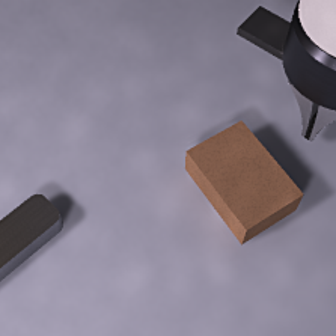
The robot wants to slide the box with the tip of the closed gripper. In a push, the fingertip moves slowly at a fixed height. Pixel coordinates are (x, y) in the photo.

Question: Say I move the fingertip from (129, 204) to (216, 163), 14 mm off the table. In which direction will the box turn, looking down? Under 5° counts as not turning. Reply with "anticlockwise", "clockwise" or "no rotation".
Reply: clockwise
